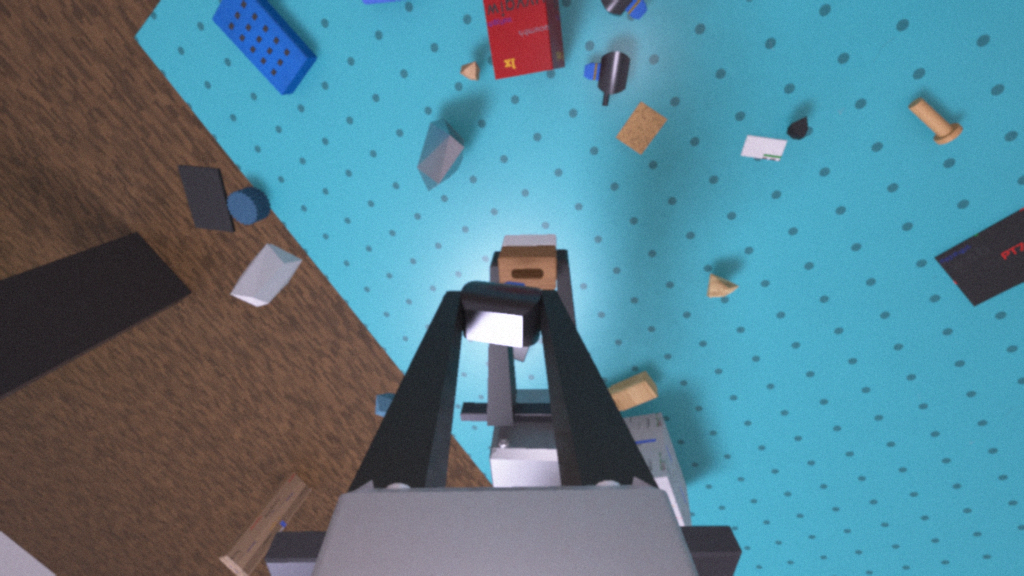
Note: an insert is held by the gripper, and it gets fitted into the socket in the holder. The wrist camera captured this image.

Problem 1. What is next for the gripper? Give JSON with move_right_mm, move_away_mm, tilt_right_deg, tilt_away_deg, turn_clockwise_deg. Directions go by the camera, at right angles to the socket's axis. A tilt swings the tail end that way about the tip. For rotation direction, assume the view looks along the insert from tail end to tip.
{"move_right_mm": 4.2, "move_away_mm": -1.2, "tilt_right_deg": 9, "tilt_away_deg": -2, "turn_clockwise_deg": -3}
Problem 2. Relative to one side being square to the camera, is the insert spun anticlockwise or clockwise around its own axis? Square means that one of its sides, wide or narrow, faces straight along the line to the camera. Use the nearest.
Anticlockwise
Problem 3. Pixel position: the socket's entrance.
[527, 273]
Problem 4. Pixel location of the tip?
[515, 284]
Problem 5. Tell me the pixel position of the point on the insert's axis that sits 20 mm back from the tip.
[503, 309]
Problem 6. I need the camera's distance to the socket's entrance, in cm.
19.4 cm
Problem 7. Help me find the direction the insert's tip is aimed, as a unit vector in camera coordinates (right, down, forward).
[0.25, -0.48, 0.84]
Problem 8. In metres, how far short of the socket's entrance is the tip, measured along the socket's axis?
0.009 m
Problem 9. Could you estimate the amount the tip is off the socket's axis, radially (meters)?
0.004 m
